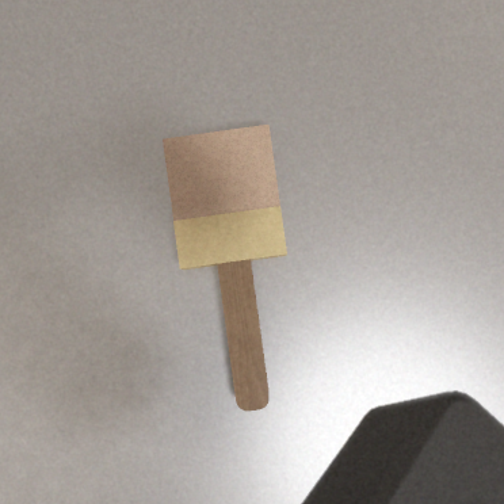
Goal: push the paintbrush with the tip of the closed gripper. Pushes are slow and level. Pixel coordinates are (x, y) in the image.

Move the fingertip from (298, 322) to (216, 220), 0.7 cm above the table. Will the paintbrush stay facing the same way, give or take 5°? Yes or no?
Yes
